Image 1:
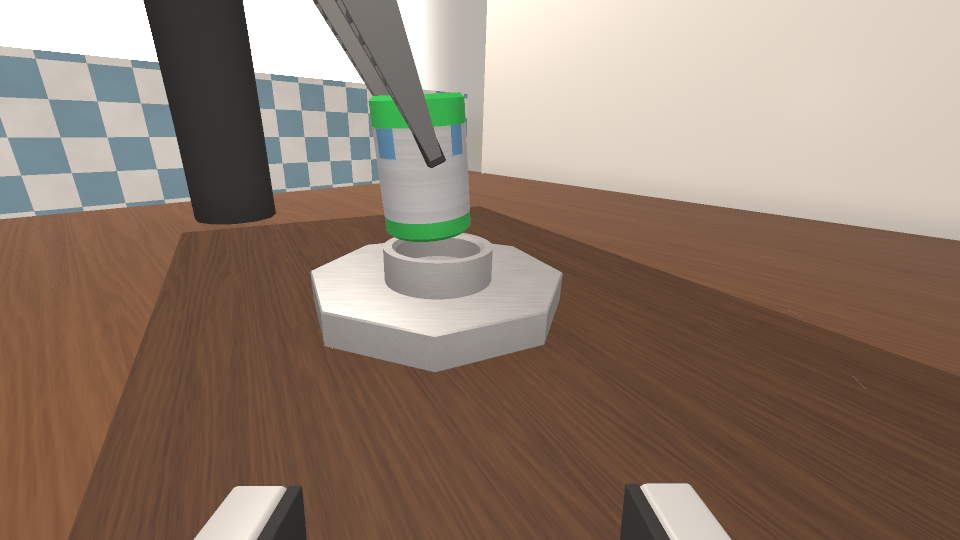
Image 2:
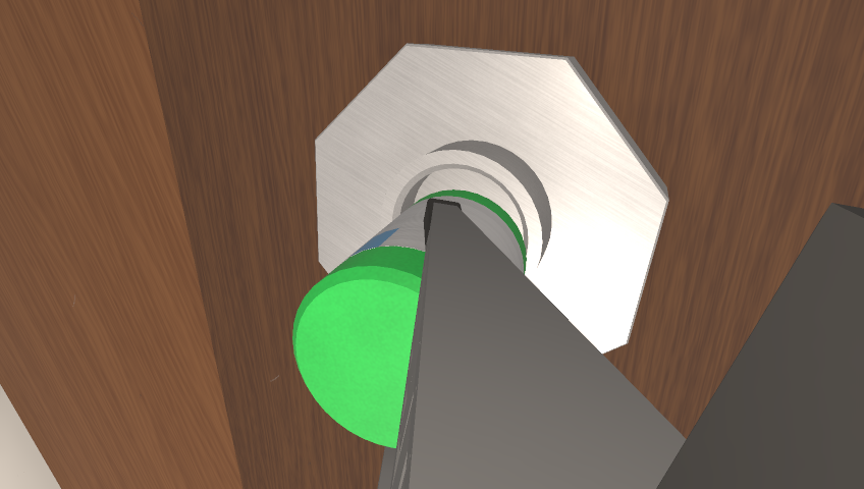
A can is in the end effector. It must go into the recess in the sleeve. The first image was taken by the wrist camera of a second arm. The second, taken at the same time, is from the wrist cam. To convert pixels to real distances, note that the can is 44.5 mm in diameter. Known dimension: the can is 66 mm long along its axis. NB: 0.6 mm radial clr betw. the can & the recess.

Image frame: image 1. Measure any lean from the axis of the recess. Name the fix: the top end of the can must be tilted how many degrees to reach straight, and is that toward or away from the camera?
4 degrees away from the camera
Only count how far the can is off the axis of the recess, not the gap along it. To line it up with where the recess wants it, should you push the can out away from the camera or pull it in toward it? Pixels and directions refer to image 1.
Pull in
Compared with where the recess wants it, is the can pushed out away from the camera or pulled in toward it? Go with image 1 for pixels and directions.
Pushed out
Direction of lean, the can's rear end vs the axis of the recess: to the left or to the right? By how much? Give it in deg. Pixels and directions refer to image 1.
4 degrees left
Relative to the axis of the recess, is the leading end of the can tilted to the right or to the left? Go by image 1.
Right
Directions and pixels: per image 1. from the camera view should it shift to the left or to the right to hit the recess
to the right
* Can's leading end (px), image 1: [429, 228]
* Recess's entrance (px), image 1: [438, 245]
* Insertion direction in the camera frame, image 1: [-0.03, 0.94, 0.34]
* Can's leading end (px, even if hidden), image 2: [458, 254]
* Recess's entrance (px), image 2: [456, 234]
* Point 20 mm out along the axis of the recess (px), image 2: [434, 256]
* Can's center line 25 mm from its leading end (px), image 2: [438, 285]
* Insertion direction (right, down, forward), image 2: [0.38, -0.35, 0.86]
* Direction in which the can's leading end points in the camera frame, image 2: [0.29, -0.34, 0.90]
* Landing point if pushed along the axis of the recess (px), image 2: [467, 244]
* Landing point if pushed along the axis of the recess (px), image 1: [429, 244]
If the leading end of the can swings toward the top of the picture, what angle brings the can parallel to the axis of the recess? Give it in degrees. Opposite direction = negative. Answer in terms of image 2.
2
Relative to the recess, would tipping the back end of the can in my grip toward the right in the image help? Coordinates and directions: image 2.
No
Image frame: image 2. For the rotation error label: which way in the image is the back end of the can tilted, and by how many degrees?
Right, 6°
